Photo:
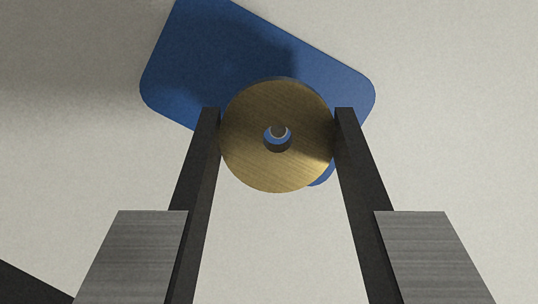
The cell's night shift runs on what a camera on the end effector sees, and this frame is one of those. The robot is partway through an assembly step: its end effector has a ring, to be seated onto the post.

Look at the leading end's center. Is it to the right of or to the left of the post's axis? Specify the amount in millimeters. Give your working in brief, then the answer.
Leading end at x=277, y=131, post at x=278, y=130
Gap along the axis ≈ 5.3 mm
Pushed straight on, it lands at x=277, y=127
Its miss has a component of 1.2 px to the left
Scale that way ≈ 2.63 px/mm
Offset = 1.2 / 2.63 = 0.5 mm
=> 0.5 mm left
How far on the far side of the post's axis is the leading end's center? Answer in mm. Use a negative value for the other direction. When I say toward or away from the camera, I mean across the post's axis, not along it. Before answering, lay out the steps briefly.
Leading end at x=277, y=131, post at x=278, y=130
Gap along the axis ≈ 5.3 mm
Pushed straight on, it lands at x=277, y=127
Its miss has a component of 2.7 px nearer to the camera
Scale that way ≈ 2.54 px/mm
Offset = 2.7 / 2.54 = 1.1 mm
=> -1.1
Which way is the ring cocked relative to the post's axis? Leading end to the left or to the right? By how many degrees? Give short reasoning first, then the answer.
Leading end at x=277, y=131
10 mm back along its center line: x=277, y=138
If it were straight, that would be at x=277, y=138
The difference has a component of 0.0 px to the right
At about 2.88 px/mm, that's 0.0 / 2.88 = 0.0 mm
Its rear end leans asin(0.0 / 10) = 0° that way
=> 0°
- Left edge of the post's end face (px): x=270, y=130
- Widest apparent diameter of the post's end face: 16 px
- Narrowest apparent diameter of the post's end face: 15 px
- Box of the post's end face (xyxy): [270, 122, 286, 137]
